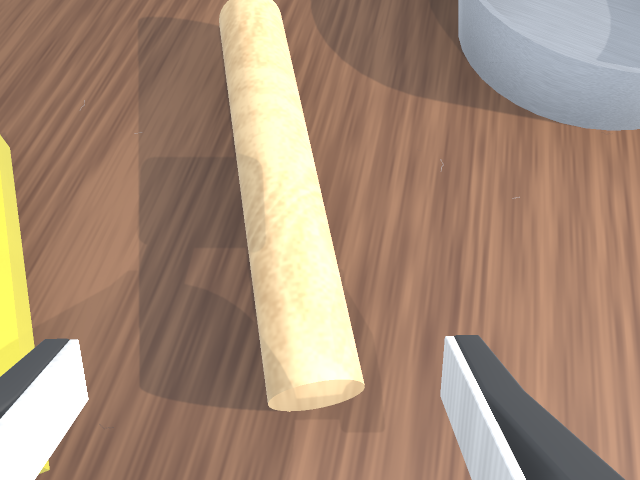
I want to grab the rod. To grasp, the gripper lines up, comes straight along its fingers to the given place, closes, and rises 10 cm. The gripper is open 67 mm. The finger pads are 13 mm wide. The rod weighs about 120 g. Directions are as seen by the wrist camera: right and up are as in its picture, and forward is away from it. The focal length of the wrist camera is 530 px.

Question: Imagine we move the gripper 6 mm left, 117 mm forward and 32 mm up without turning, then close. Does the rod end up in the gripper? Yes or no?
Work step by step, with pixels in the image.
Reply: Open fingertips: (196, 220) and (360, 219)
Their height above the table: 24 mm
Way in: clear.
The fingers overlap it by 24 mm from their tips.
Width at the pads: 33 mm
Once gripped, the pads press on it about 10° from head-on.
Weight: about 120 g
Center of mass: (276, 166)
The pads can hold that.
Answer: Yes
